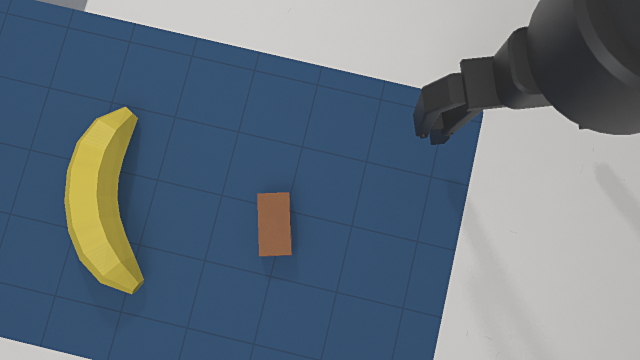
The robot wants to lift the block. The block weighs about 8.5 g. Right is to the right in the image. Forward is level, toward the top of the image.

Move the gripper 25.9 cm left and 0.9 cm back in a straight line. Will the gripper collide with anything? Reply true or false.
true
